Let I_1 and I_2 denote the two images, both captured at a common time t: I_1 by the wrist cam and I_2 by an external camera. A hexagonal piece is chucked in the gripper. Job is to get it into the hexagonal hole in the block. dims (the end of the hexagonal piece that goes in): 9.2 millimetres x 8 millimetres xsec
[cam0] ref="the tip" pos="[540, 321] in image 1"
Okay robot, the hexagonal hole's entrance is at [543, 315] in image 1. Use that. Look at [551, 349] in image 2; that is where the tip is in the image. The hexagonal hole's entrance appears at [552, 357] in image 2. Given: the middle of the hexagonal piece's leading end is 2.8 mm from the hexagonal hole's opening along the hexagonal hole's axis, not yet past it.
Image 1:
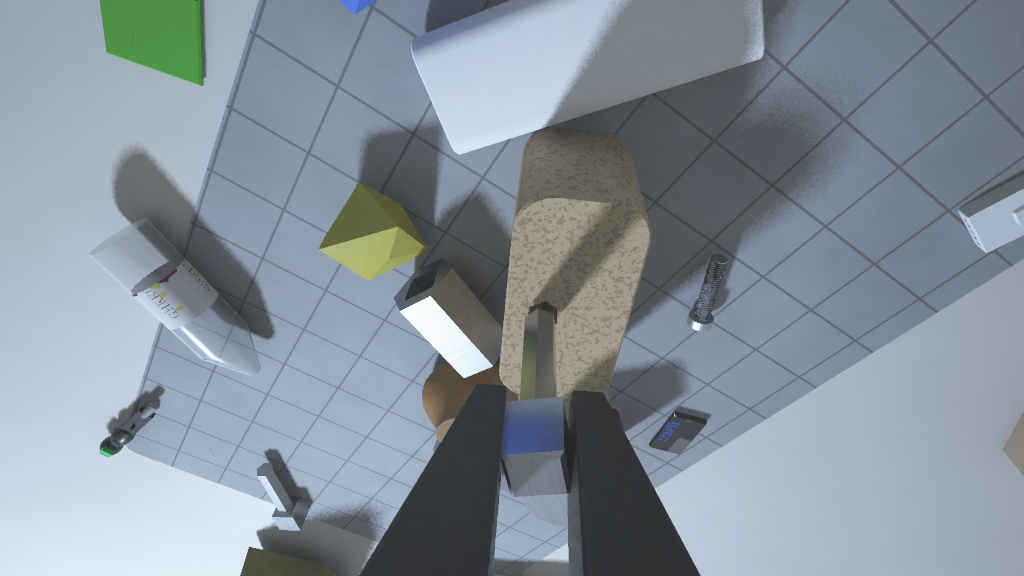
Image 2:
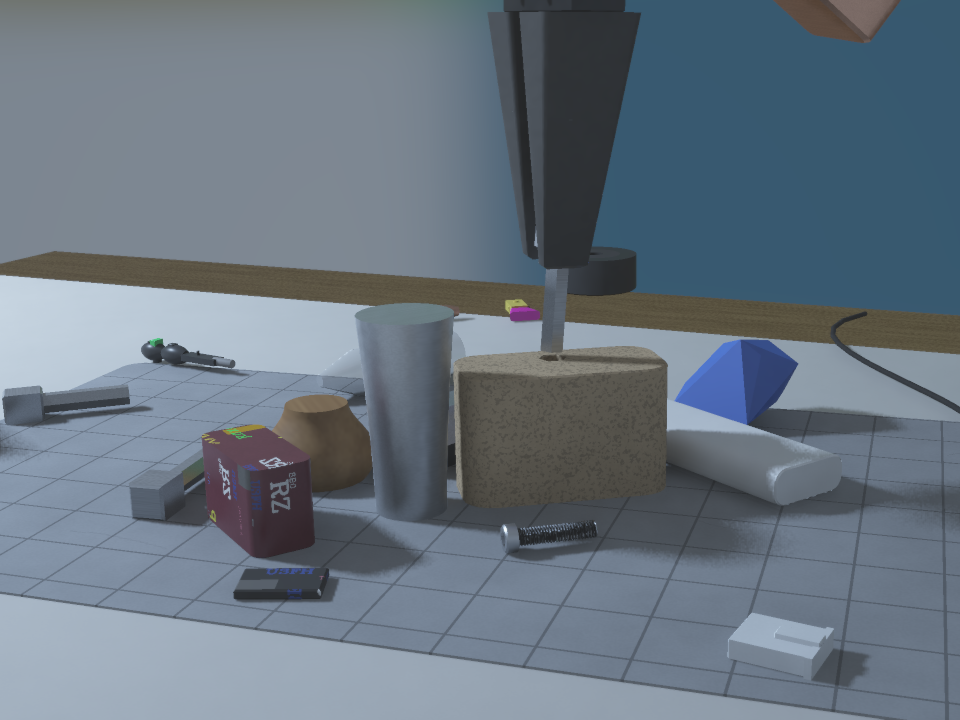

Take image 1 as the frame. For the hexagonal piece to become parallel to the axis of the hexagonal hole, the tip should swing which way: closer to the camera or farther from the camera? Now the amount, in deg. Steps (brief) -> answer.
If it were straight, the hexagonal piece would be seen about 41° from end-on
It's seen about 36° from end-on
Its back end leans 41 - 36 = 5° closer to the camera, so its tip points farther from the camera
Answer: Closer, 5°

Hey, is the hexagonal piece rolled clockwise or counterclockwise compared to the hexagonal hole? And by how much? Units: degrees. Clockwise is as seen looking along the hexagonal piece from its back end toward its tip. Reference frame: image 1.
Counterclockwise, 15°

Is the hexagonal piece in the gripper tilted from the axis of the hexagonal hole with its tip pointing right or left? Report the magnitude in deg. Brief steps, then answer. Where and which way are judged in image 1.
Tip at [540, 321]
50 mm back along its center line: [536, 467]
If it were straight, that would be at [533, 479]
The difference has a component of 2.4 px right
At about 4.87 px/mm, that's 2.4 / 4.87 = 0.5 mm
Its back end leans asin(0.5 / 50) = 1° that way, so its tip points left
Answer: Left, 1°

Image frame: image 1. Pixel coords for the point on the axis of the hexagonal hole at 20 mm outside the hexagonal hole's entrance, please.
[541, 365]

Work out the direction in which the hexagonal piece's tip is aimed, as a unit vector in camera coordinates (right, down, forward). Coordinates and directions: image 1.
[0.06, -0.54, 0.84]

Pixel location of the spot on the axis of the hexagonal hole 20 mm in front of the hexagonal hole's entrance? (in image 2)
[552, 303]

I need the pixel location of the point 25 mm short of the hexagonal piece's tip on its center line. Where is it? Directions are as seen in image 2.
[556, 281]

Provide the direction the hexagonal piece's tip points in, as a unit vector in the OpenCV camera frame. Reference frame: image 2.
[-0.06, 0.97, 0.24]

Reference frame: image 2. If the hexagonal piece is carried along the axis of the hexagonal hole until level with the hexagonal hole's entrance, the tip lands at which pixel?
[551, 357]

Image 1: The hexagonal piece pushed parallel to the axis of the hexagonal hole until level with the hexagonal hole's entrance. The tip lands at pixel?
[540, 315]
